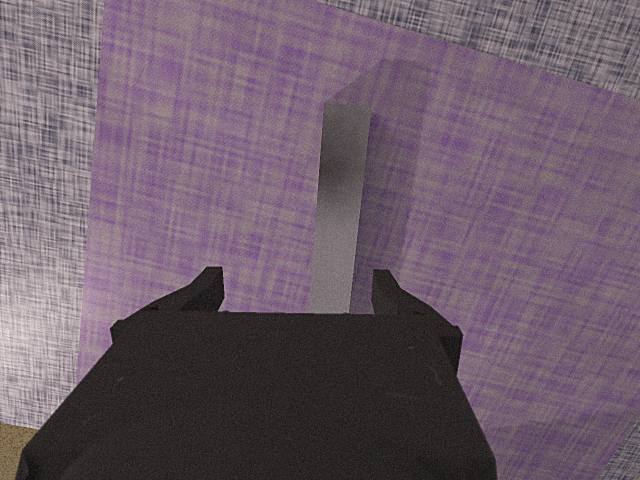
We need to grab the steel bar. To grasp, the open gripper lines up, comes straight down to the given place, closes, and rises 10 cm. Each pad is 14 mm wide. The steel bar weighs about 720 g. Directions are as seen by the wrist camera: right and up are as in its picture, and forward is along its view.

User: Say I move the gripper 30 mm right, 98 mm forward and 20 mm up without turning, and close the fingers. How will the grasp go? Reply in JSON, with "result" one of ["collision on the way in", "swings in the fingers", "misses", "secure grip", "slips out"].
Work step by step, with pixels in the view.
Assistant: Open fingertips: (305, 237) and (398, 238)
Their height above the table: 9 mm
Way in: clear.
The fingers overlap it by 12 mm from their tips.
Width at the pads: 26 mm
Once gripped, the pads press on it head-on.
Weight: about 720 g
Center of mass: (334, 236), 2 mm horizontally from the middle of where it's gripped
The pads can hold that.
Answer: {"result": "secure grip"}

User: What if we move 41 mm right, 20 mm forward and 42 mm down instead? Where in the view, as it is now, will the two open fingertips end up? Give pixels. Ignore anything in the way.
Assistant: (321, 368) and (454, 370)

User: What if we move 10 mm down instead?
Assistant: (223, 306) and (372, 308)

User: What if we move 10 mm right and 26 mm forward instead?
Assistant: (257, 276) and (386, 278)

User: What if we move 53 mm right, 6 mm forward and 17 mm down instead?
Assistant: (350, 320) and (493, 323)
